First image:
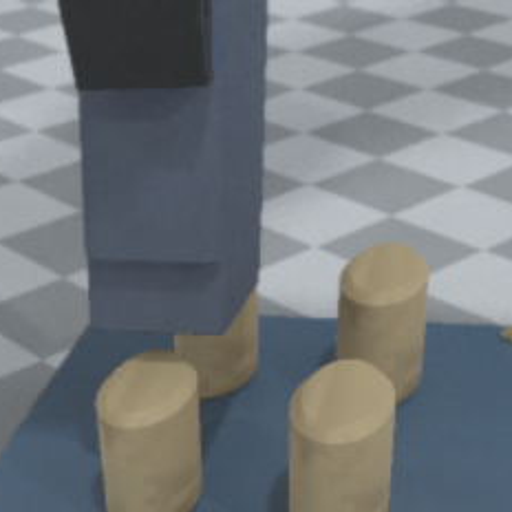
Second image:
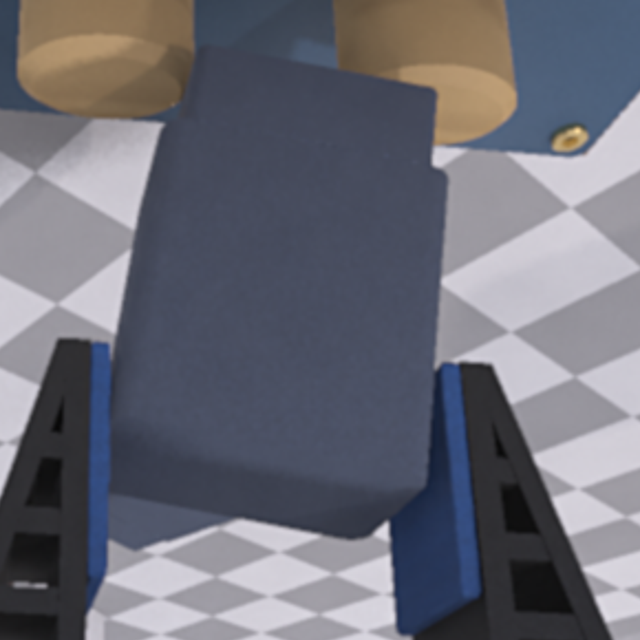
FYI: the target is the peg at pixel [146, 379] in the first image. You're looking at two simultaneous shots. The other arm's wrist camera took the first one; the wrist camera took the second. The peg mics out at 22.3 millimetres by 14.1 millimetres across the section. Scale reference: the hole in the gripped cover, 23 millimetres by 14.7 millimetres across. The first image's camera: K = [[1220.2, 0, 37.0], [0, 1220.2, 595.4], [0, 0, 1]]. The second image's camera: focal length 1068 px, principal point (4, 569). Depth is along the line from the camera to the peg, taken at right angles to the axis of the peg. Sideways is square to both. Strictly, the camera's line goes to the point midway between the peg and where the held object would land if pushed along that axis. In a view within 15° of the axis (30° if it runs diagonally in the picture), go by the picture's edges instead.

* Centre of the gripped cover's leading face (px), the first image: (178, 304)
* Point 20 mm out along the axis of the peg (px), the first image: (136, 249)
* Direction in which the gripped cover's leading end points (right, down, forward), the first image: [0.06, 0.86, 0.50]
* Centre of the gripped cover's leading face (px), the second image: (293, 125)
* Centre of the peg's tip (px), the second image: (428, 116)
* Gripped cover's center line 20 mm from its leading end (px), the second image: (276, 259)
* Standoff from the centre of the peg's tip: 3.4 mm
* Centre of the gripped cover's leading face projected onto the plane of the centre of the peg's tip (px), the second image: (292, 103)
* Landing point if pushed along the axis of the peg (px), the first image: (179, 324)
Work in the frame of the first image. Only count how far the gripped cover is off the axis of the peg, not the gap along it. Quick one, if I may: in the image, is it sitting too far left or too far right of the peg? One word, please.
right
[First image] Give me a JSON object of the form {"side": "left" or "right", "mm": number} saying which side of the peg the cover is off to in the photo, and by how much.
{"side": "right", "mm": 5.5}
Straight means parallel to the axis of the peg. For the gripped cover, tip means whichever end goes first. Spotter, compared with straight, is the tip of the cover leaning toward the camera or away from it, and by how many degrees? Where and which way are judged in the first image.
Toward the camera, 8°
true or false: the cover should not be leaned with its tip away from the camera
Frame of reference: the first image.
false
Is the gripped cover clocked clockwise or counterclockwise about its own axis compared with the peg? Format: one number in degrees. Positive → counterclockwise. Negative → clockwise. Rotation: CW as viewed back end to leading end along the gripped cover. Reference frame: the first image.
1
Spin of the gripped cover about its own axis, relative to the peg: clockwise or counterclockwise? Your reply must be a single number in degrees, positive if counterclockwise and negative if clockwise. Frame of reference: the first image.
1
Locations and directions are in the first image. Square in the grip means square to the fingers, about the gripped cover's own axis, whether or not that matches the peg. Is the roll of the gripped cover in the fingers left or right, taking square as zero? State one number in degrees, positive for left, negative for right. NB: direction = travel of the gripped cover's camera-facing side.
0
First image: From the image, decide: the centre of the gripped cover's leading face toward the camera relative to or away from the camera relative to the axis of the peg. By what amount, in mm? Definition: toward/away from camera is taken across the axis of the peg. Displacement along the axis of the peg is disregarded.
16.9 mm away
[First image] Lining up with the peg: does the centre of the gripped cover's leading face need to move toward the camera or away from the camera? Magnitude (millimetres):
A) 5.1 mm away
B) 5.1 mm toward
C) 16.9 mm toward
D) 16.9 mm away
C
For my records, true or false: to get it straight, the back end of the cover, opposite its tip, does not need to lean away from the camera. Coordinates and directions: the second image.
False
